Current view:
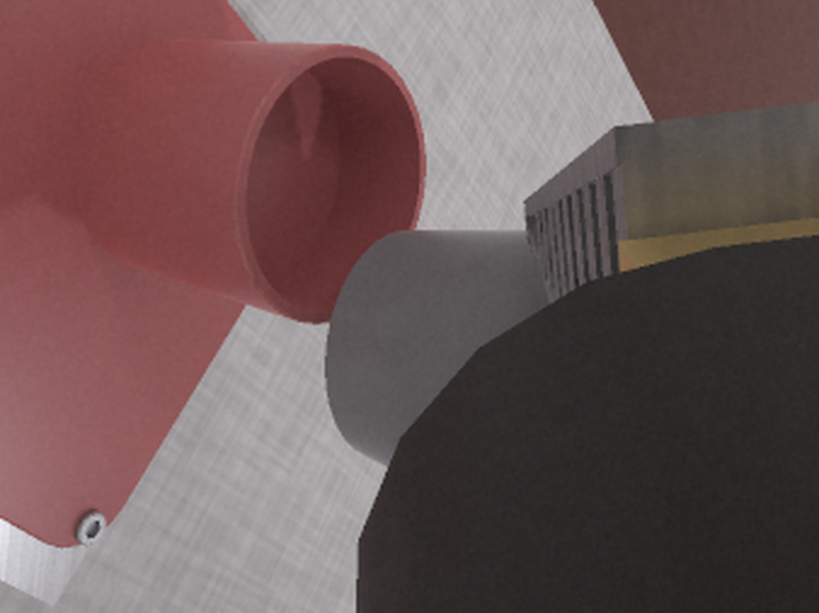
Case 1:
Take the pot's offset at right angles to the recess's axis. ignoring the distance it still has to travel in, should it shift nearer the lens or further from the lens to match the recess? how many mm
nearer the lens, 11 mm

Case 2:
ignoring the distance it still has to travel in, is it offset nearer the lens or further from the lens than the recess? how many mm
further from the lens, 11 mm

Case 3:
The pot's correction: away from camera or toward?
Toward the camera.

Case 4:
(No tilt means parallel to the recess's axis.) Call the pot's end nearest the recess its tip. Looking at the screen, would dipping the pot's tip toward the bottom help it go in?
No

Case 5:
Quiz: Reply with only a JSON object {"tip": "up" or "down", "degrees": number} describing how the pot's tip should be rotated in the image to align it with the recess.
{"tip": "up", "degrees": 3.3}

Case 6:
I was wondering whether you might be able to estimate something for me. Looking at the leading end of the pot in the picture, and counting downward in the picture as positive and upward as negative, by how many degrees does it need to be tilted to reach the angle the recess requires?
-3.3°

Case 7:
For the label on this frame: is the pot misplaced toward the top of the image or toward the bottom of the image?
Bottom

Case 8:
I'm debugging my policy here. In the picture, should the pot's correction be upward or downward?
Upward
